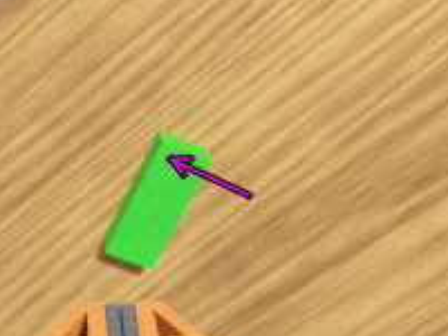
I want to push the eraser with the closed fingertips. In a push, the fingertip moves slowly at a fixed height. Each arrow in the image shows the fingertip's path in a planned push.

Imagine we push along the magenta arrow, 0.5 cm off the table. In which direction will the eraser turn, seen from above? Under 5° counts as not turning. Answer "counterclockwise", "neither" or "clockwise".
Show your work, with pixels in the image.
The push goes from [249, 195] to [171, 159].
In the image, it goes mostly left.
The center of mass is at [155, 201].
The push's line passes above the center of mass.
Pushing left, above the center of mass, turns it counterclockwise.
Answer: counterclockwise
